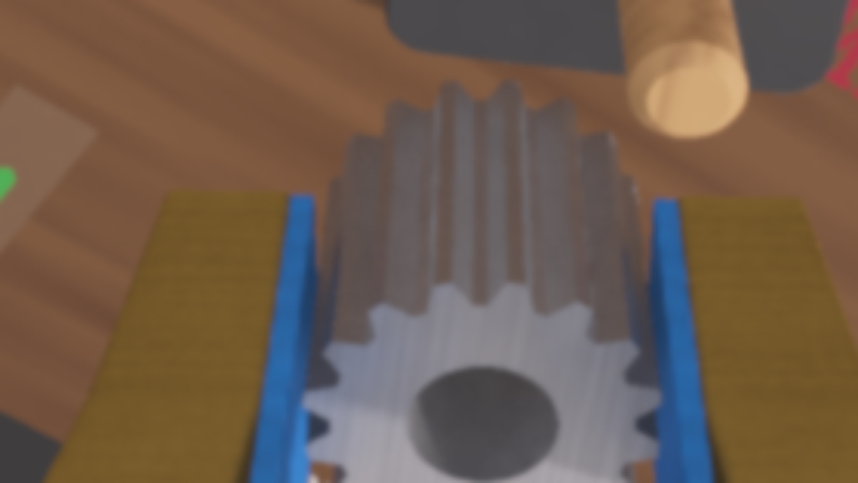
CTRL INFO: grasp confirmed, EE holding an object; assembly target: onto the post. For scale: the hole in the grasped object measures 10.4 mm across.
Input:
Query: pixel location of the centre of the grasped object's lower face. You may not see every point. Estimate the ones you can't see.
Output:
[482, 208]
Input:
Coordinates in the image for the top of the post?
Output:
[689, 101]
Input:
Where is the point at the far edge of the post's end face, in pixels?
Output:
[690, 134]
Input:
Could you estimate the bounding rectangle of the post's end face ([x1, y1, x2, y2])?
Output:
[647, 67, 731, 135]
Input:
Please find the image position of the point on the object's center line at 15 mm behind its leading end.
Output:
[482, 347]
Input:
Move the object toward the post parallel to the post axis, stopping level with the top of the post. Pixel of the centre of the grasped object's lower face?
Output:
[482, 120]
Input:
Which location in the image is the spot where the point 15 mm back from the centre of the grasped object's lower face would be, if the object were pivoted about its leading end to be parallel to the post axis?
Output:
[481, 354]
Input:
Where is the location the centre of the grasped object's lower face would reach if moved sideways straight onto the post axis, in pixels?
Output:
[703, 189]
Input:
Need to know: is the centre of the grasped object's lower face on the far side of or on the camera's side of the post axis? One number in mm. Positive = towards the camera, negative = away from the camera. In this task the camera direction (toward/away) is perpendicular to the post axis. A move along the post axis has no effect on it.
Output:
-0.6
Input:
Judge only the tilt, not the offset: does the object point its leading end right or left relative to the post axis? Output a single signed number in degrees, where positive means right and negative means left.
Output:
0
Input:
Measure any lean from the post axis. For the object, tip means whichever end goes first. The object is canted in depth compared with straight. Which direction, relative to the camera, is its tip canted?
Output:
Away from the camera
